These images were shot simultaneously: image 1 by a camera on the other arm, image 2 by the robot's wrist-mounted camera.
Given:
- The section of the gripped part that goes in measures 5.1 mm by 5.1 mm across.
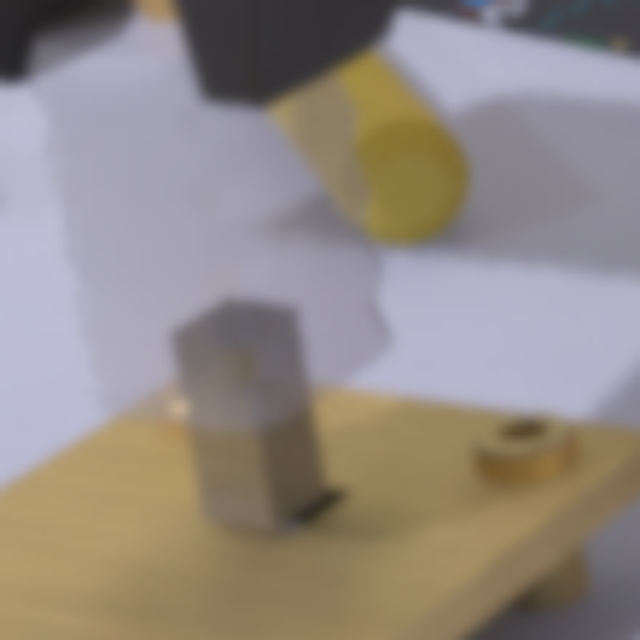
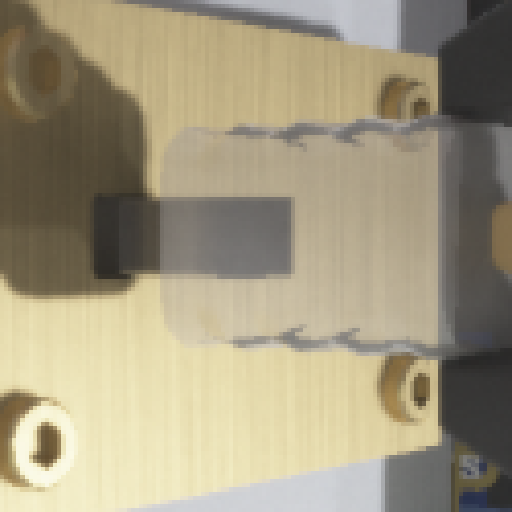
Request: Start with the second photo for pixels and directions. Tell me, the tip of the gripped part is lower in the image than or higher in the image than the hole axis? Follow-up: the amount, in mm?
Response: 0 mm
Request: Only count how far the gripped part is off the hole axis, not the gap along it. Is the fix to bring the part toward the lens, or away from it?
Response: Toward the lens, 1 mm.
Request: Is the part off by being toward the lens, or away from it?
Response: Away from the lens, 1 mm.
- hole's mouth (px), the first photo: (284, 506)
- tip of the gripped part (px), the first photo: (265, 506)
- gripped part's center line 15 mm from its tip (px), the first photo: (222, 252)
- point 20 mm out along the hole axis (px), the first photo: (227, 167)
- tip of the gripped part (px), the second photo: (144, 236)
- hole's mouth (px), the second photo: (122, 235)
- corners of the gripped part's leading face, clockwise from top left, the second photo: (117, 198), (170, 199), (170, 273), (117, 275)
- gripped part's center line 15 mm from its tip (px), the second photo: (316, 236)
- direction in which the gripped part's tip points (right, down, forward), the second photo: [-0.89, 0.00, 0.46]
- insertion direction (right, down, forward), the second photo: [-0.89, 0.00, 0.46]
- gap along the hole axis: 1 mm
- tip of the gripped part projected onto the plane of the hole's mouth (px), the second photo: (137, 236)
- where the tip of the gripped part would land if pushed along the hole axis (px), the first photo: (267, 517)
